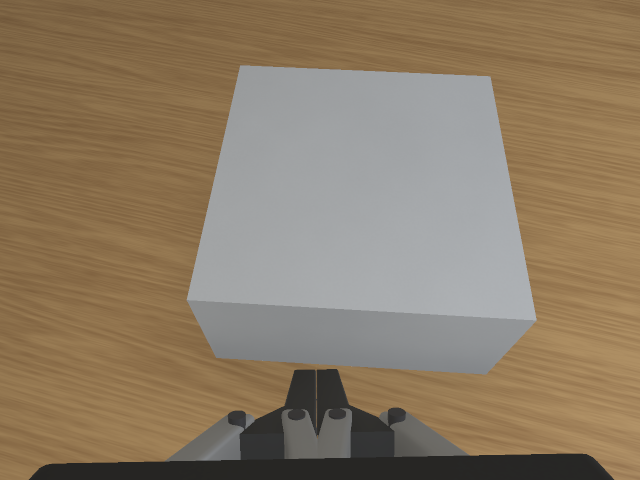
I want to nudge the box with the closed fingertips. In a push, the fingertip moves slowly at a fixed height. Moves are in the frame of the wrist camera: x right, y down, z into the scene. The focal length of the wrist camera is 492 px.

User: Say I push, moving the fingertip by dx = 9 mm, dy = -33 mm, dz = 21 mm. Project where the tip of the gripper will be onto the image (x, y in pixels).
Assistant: (341, 287)

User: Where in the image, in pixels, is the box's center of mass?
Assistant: (357, 212)

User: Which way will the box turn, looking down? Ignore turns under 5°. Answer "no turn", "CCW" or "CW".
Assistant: no turn
